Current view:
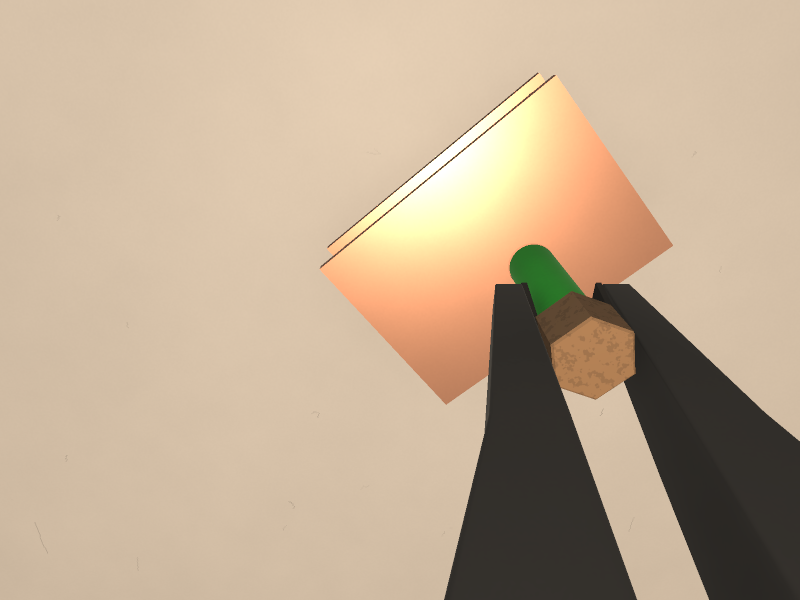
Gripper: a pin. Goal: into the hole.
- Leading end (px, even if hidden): (531, 265)
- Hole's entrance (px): (531, 265)
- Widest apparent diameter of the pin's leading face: 39 px
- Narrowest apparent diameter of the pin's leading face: 35 px
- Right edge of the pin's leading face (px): (550, 265)
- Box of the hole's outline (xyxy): [508, 243, 554, 286]
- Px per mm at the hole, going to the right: 3.3
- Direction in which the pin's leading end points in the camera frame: [-0.01, -0.37, 0.93]
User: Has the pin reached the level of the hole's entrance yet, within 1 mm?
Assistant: Yes
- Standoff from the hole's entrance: 0.2 mm
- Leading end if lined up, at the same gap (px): (531, 265)
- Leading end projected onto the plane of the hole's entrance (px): (531, 265)
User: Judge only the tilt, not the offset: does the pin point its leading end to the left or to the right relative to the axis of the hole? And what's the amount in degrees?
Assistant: 0°
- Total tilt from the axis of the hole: 0°
